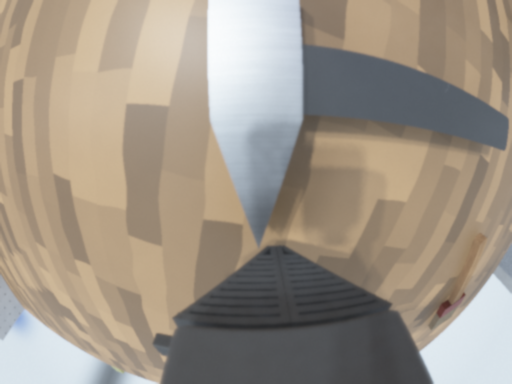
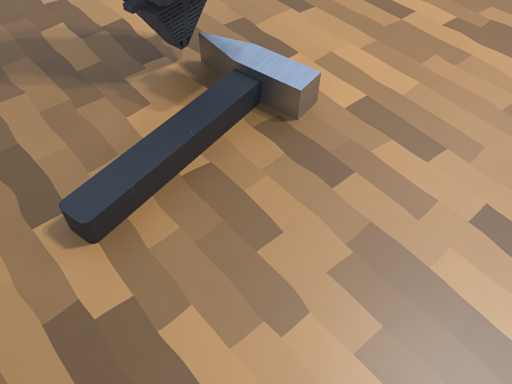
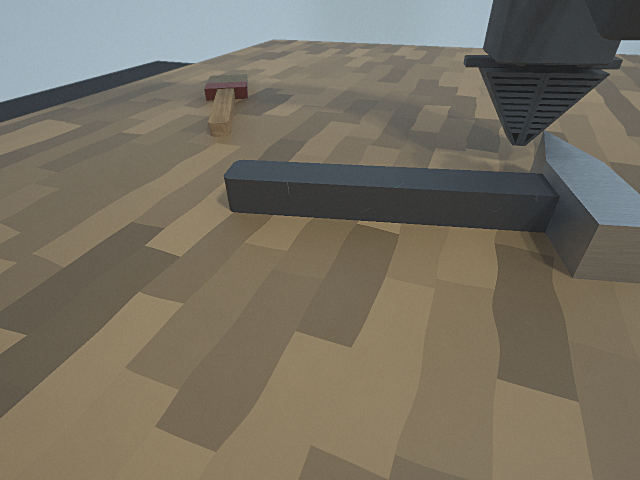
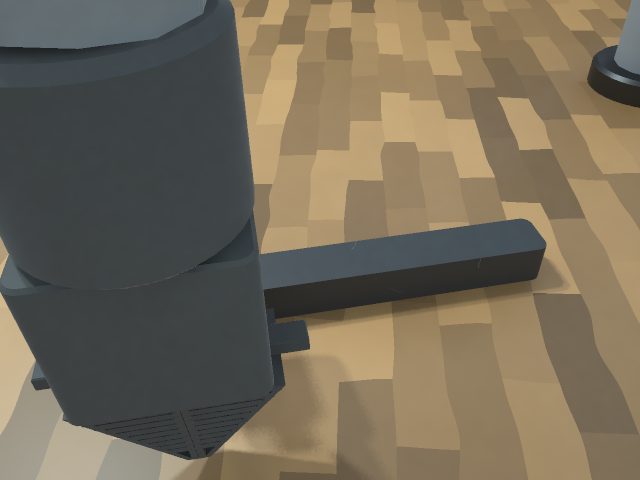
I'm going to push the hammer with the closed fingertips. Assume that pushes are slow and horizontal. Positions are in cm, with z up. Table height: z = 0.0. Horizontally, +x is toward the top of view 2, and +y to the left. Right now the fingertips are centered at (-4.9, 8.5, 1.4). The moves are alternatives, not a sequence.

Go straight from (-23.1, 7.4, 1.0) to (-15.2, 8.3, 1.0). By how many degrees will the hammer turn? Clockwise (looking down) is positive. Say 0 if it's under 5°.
30

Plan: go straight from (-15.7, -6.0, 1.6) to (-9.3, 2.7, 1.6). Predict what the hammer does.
It slides along with almost no turn.

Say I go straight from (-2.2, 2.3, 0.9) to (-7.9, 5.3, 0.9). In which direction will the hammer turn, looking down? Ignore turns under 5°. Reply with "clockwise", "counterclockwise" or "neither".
counterclockwise

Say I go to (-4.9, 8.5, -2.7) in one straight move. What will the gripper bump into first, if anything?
The table

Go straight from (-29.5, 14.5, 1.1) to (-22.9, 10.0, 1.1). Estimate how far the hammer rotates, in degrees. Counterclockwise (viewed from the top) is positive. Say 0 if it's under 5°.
0

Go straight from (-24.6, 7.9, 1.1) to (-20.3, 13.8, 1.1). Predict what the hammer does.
It slides, and turns clockwise by about 20° (seen from above).

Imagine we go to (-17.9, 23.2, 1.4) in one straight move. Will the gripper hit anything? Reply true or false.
false

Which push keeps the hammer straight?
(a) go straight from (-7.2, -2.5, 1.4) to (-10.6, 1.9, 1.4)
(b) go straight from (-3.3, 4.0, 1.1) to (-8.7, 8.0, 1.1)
(a)

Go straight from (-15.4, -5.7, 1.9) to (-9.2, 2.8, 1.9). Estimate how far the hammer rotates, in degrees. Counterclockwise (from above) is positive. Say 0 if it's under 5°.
0
